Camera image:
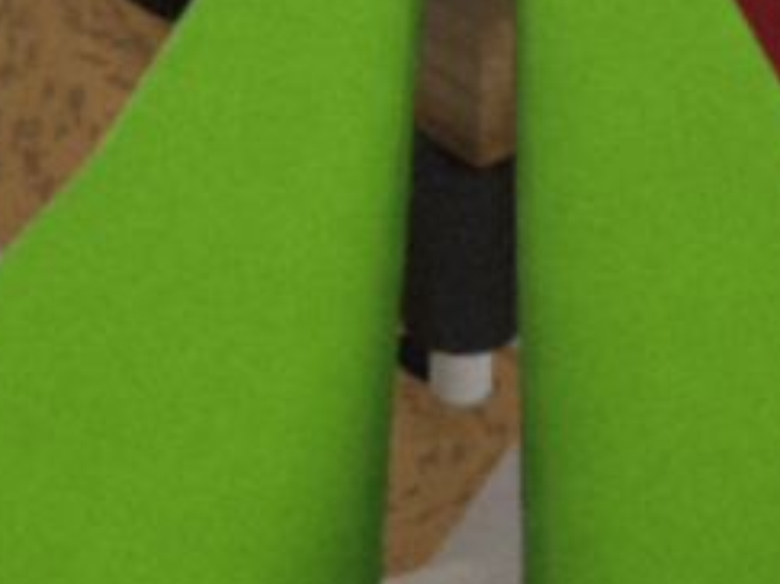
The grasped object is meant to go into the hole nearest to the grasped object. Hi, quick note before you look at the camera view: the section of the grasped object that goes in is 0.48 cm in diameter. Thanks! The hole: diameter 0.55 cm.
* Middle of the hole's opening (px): (418, 358)
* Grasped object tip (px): (460, 386)
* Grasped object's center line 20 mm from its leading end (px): (466, 166)
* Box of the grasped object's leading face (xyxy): [430, 367, 490, 405]
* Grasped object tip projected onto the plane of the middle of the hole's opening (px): (444, 409)
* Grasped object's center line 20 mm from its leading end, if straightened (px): (590, 195)
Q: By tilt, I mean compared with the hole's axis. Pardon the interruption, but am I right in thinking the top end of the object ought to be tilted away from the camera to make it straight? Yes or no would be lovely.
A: Yes
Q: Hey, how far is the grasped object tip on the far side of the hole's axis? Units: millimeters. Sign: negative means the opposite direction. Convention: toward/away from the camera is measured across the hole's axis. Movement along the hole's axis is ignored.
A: -4
